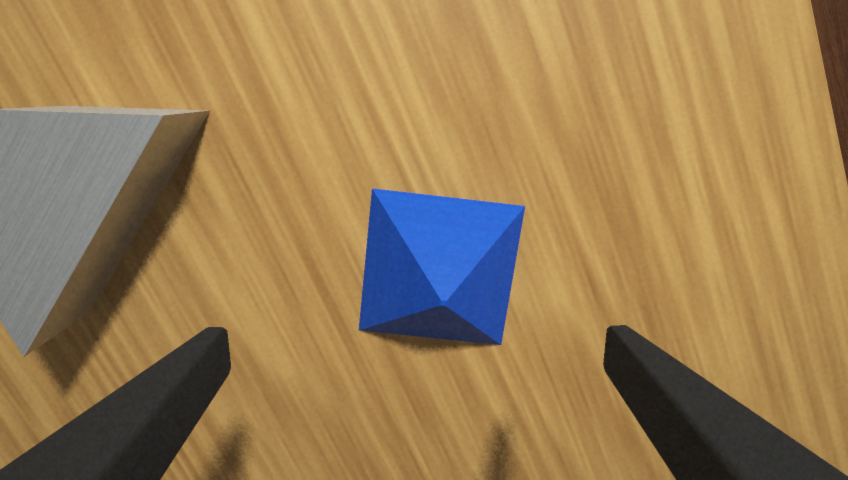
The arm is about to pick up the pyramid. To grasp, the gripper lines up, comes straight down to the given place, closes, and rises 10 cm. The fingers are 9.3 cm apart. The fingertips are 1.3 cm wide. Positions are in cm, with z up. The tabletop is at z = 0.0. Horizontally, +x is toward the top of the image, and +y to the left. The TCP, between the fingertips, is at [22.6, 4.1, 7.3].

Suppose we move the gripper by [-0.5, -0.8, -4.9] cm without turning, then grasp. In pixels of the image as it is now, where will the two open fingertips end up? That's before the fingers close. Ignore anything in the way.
[302, 293] and [577, 292]

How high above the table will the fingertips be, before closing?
2.3 cm

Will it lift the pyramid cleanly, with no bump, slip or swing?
No
